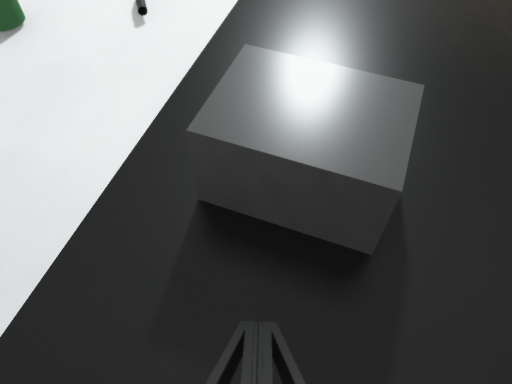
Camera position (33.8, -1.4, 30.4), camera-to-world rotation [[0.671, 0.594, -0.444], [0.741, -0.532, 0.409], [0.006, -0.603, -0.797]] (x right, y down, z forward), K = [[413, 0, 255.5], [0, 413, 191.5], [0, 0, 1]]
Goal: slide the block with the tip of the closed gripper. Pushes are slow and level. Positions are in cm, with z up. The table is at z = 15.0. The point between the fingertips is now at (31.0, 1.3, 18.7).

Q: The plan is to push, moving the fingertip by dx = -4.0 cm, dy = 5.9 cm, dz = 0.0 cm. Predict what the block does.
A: It slides along with almost no turn.

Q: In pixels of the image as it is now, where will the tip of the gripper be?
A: (301, 151)

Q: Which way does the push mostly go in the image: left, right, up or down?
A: up
